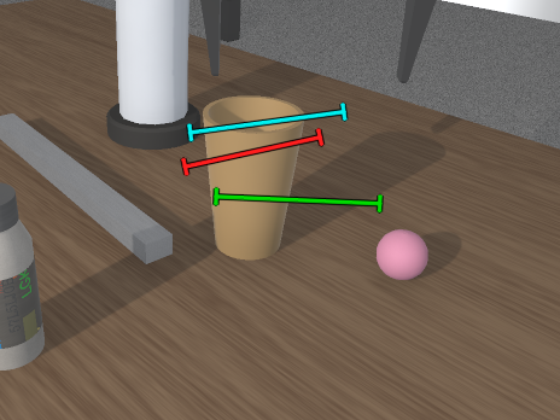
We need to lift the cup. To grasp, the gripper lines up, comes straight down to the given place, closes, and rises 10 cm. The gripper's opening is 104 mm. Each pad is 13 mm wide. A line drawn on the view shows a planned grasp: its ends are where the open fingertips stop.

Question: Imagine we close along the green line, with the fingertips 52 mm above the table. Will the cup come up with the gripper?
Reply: No.
